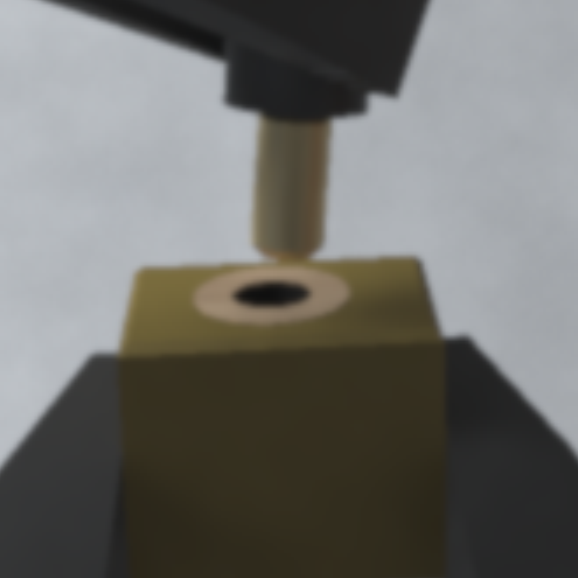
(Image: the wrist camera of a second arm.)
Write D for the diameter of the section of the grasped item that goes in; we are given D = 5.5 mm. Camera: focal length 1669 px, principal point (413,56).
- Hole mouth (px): (271,294)
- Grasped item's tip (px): (286,254)
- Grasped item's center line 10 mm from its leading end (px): (295,120)
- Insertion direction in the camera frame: [0.01, 0.98, 0.22]
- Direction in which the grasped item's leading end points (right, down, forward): [-0.07, 0.99, 0.12]
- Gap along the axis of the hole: 4.6 mm
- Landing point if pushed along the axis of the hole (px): (288,313)
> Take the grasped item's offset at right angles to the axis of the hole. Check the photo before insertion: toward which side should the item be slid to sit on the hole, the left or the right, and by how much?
The left, 1.2 mm
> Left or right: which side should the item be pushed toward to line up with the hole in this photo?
left
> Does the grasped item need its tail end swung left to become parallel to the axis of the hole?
Yes
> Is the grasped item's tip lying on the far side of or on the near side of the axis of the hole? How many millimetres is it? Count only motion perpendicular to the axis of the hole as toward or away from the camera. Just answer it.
4.0 mm to the near side
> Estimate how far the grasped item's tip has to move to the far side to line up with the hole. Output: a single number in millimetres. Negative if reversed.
4.0
